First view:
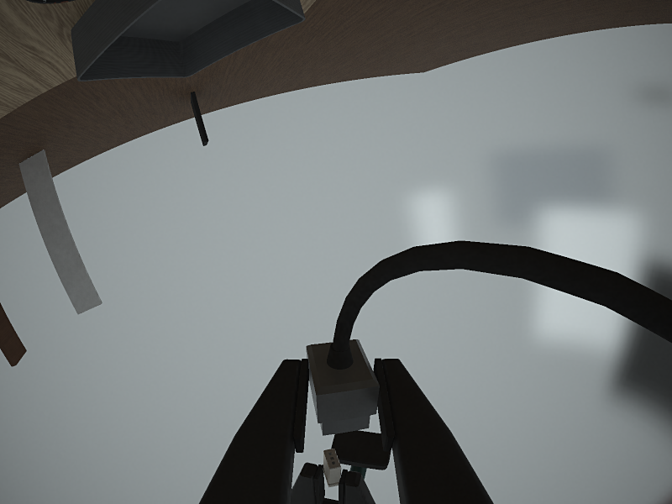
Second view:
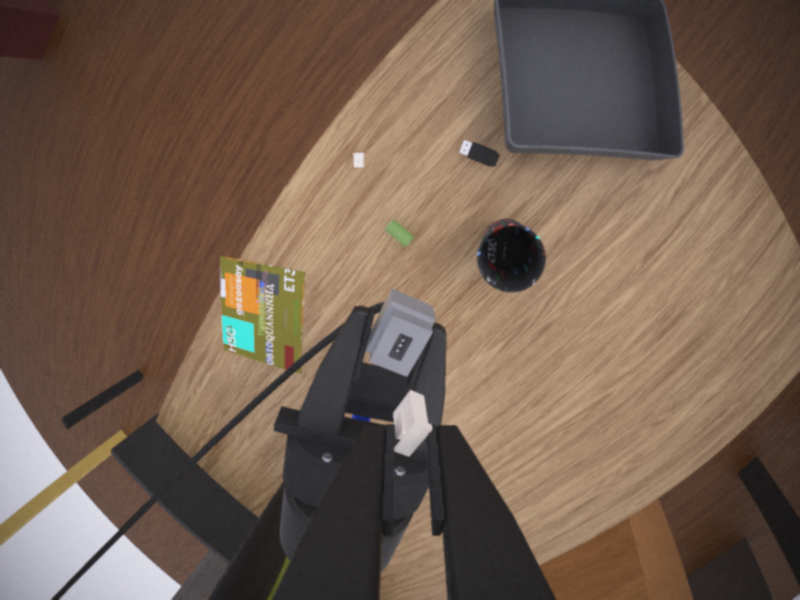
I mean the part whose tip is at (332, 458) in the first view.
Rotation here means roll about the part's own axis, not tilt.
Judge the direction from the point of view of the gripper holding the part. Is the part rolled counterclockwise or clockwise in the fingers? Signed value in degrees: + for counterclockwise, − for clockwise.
-30
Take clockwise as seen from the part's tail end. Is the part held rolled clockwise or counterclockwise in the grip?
clockwise
